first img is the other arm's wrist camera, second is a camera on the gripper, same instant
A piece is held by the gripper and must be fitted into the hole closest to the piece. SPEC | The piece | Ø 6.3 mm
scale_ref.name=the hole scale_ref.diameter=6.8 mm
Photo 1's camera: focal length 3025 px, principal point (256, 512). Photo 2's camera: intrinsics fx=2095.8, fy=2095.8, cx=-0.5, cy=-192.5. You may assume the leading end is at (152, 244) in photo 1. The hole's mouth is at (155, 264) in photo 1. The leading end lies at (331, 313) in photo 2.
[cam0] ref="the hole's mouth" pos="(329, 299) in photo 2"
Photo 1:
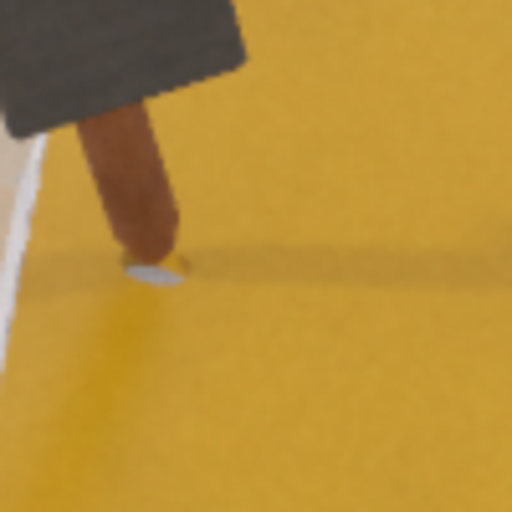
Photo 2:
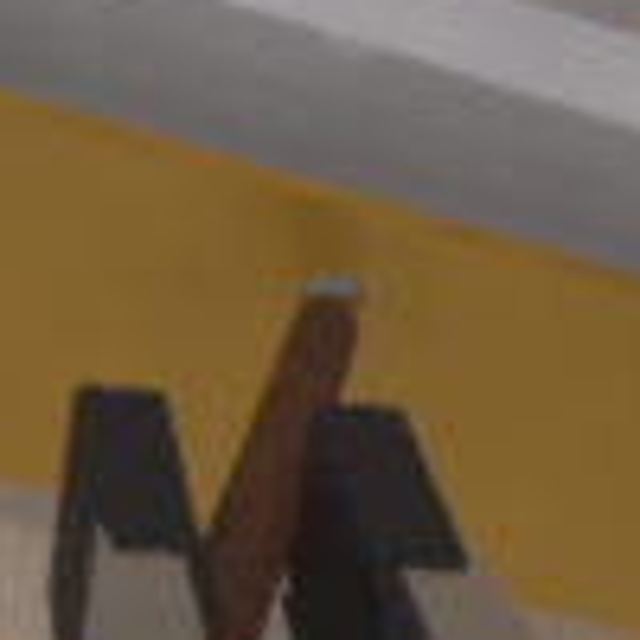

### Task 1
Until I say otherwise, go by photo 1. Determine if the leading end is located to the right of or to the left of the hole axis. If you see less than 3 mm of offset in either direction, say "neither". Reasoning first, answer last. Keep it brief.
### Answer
Leading end at (152, 244), hole at (155, 264)
Gap along the axis ≈ 2.3 mm
Pushed straight in, it lands at (149, 265)
Its miss has a component of 6.0 px left
Scale that way ≈ 10.88 px/mm
Offset = 6.0 / 10.88 = 0.6 mm
Answer: neither
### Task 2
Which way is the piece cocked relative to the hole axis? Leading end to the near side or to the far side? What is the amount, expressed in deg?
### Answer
Far side, 28°
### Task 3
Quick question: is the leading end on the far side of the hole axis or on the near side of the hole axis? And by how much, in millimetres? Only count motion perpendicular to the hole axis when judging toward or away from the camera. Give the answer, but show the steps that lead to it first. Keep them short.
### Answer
Photo 1: leading end at (152, 244), hole at (155, 264)
Photo 2: leading end at (331, 313), hole at (329, 299)
Let g be the gap along the axis, d the offset away from photo 1's camera, and s the offset to the right in photo 1
s ≈ -0.6 mm
In photo 1 it looks 1.8 mm out along the axis: 0.86 g + 0.52 d = 1.8
In photo 2 it looks 0.0 mm across the axis (right is positive): 0.82 d - 0.58 s = 0.0
Solving: g = 2.3 mm, d = -0.4 mm
Answer: Near side, 0.4 mm
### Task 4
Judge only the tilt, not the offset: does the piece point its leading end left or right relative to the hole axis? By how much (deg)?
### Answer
Right, 15°
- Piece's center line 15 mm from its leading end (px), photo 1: (121, 150)
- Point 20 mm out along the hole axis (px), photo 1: (187, 72)
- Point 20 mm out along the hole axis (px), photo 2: (360, 475)
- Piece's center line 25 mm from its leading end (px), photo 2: (288, 432)
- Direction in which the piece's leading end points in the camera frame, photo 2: [0.30, -0.18, 0.94]
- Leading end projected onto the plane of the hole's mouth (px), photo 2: (328, 294)
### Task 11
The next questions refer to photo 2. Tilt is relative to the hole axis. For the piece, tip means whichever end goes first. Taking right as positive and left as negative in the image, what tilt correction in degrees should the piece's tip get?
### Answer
-12°
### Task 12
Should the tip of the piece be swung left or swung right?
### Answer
It should be swung left.
